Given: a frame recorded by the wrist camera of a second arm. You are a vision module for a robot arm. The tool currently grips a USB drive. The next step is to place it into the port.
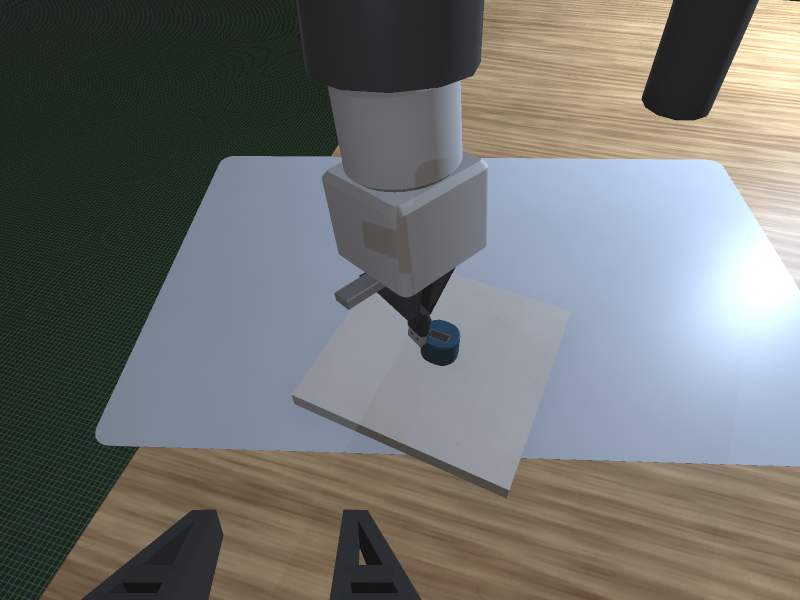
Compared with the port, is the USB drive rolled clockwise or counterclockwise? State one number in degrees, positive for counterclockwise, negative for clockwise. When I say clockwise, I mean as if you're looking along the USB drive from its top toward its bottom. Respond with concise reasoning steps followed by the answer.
Across its bottom, its midline runs from [410, 333] to [423, 345]
Matched to the port, that would run from [407, 335] to [425, 343]
So it's rolled about 23° clockwise
=> -23
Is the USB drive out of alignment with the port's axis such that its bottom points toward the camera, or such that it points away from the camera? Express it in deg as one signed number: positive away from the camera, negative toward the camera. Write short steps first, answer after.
If it were straight, the USB drive would be seen about 37° from end-on
It's seen about 34° from end-on
Its top leans 37 - 34 = 3° toward the camera, so its bottom points away from the camera
=> +3
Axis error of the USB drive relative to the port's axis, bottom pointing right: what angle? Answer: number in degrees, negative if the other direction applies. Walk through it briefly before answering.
Bottom at [416, 339]
30 mm back along its center line: [420, 310]
If it were straight, that would be at [416, 308]
The difference has a component of 4.3 px right
At about 1.73 px/mm, that's 4.3 / 1.73 = 2.5 mm
Its top leans asin(2.5 / 30) = 5° that way, so its bottom points left
=> -5
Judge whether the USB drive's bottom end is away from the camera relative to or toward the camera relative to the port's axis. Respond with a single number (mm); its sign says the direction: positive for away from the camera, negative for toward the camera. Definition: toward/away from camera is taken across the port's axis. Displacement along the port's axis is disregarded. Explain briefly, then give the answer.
Bottom at [416, 339], port at [438, 335]
Gap along the axis ≈ 2.4 mm
Pushed straight in, it lands at [416, 341]
Its miss has a component of 6.7 px toward the camera
Scale that way ≈ 1.28 px/mm
Offset = 6.7 / 1.28 = 5.2 mm
=> -5.2
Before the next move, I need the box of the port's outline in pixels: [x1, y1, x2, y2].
[428, 329, 449, 342]
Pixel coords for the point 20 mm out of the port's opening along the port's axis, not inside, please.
[439, 315]
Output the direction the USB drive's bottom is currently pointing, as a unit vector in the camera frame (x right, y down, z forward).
[-0.06, 0.62, 0.78]
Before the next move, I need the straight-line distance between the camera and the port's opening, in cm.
33.4 cm
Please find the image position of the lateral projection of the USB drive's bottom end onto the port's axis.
[439, 333]
